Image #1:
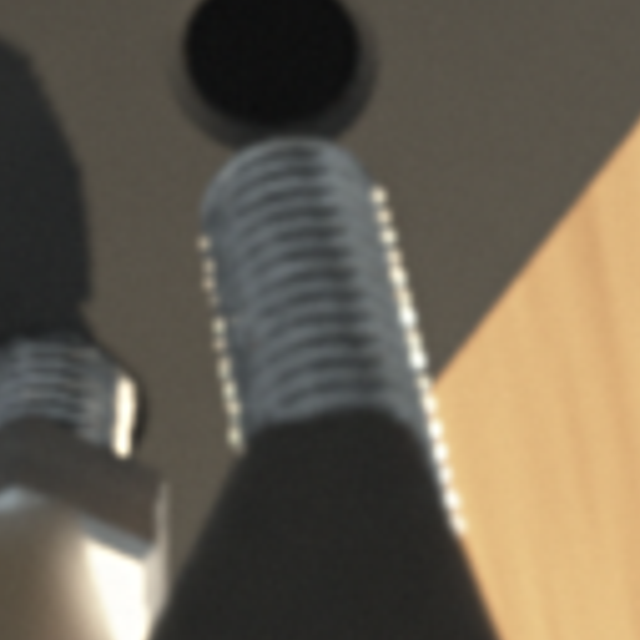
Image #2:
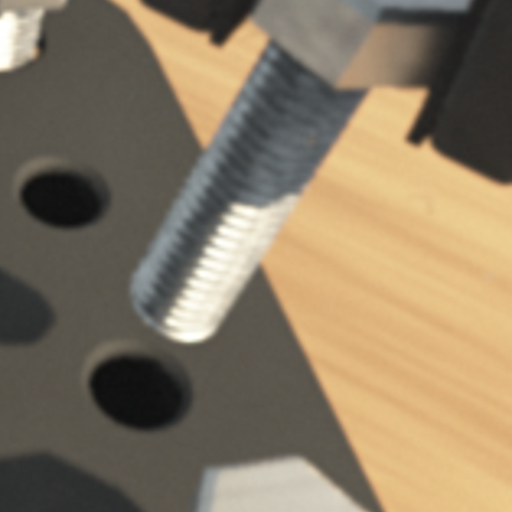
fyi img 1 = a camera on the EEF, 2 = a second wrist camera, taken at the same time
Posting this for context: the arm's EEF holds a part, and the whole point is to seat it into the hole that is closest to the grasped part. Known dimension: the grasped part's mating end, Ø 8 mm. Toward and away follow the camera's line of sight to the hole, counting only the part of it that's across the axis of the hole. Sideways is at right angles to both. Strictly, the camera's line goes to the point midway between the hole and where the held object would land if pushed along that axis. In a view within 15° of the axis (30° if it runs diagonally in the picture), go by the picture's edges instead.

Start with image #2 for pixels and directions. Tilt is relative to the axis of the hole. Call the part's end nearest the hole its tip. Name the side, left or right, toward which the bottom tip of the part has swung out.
left
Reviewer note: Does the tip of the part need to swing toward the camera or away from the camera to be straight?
The tip needs to swing 5° away from the camera.
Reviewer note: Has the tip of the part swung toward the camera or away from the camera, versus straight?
The tip has swung 5° toward the camera.
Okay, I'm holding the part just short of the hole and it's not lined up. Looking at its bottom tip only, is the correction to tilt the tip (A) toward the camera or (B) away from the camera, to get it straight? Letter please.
B
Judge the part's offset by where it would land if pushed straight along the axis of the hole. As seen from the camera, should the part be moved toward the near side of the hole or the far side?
near
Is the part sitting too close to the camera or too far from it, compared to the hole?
Too far
